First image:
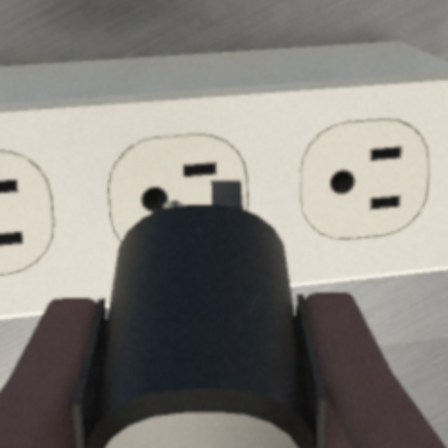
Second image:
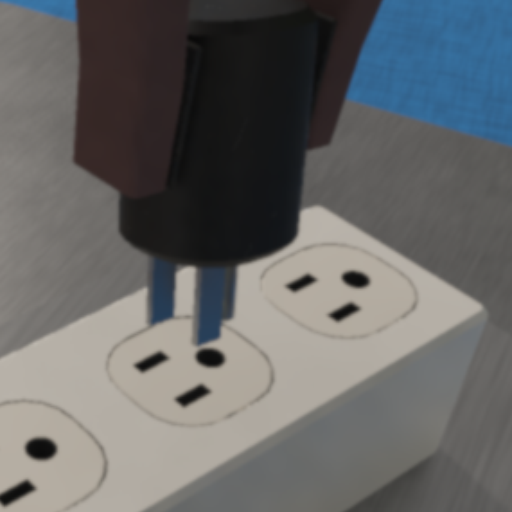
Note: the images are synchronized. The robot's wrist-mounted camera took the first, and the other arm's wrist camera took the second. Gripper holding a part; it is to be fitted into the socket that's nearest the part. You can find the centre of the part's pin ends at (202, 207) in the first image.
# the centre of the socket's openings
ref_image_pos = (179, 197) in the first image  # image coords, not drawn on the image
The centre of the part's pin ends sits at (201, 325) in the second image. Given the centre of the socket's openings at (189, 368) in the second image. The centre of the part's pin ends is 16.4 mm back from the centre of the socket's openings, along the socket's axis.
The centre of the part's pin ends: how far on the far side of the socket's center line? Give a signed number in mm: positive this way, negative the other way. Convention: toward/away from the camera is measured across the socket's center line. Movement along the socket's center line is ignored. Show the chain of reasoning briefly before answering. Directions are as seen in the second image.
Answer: The second image: tip at (201, 325), socket at (189, 368)
The first image: tip at (202, 207), socket at (179, 197)
Let g be the gap along the axis, d the offset away from the second image's camera, and s the offset to the right in the second image
s ≈ 0.8 mm
In the second image it looks 8.8 mm out along the axis: 0.75 g + 0.67 d = 8.8
In the first image it looks 4.1 mm across the axis (right is positive): -0.88 d - 0.48 s = 4.1
Solving: g = 16.3 mm, d = -5.1 mm
So: -5.1
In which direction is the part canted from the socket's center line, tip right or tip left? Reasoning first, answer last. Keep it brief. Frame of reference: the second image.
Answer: Tip at (201, 325)
50 mm back along its center line: (216, 70)
If it were straight, that would be at (239, 99)
The difference has a component of 28.0 px left
At about 5.85 px/mm, that's 28.0 / 5.85 = 4.8 mm
Its back end leans asin(4.8 / 50) = 6° that way, so its tip points right
So: right
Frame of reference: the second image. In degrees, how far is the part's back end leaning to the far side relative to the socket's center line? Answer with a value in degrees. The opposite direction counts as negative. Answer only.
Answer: 16
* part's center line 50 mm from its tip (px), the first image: (201, 410)
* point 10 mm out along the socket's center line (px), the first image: (184, 213)
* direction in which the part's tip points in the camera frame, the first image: [-0.01, -0.45, 0.89]
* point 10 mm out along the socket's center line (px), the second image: (195, 332)
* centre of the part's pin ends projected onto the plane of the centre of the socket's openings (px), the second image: (191, 385)
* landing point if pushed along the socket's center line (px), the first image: (192, 180)
